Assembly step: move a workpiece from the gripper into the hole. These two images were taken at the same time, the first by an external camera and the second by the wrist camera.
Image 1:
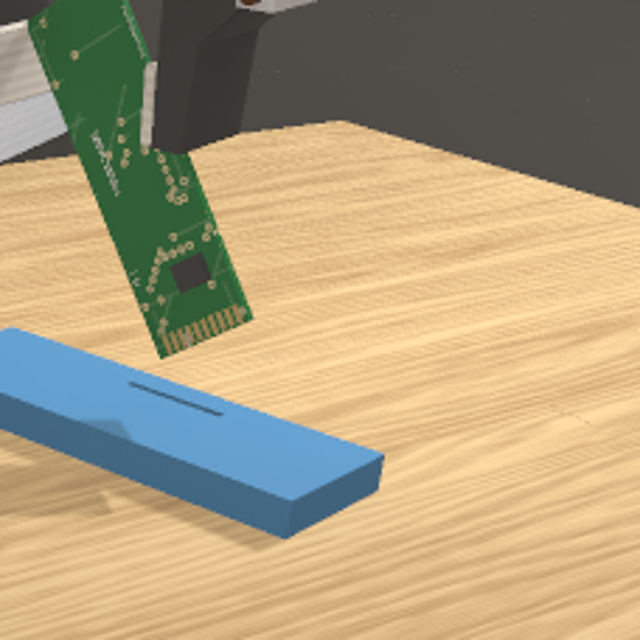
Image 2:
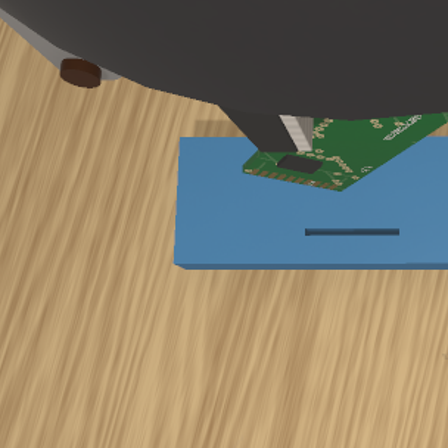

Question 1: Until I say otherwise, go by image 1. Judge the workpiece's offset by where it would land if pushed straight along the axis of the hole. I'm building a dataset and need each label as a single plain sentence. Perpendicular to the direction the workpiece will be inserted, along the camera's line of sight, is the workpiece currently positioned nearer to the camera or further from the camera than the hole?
It is positioned nearer to the camera.
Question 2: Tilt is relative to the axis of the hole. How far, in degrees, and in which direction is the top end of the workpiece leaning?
29.0° to the left
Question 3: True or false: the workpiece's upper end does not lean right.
true
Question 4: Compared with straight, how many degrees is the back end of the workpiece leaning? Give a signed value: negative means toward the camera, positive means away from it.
+19.2°
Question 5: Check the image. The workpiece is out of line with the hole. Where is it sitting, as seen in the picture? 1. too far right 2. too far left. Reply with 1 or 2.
1
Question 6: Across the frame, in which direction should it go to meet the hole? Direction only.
left
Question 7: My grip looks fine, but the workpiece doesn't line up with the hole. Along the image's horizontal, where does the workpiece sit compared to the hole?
To the right of it.
